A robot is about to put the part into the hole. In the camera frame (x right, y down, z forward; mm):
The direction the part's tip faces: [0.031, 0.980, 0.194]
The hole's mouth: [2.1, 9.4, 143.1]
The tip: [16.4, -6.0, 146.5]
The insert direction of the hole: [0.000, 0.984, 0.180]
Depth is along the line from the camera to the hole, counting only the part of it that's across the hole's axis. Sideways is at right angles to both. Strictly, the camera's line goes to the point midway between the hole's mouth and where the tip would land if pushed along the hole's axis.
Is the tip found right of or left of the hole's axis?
Right

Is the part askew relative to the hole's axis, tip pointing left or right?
Right

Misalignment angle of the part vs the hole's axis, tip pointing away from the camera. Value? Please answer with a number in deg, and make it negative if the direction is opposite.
1

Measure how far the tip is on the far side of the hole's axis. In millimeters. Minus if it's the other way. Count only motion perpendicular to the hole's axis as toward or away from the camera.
7.1
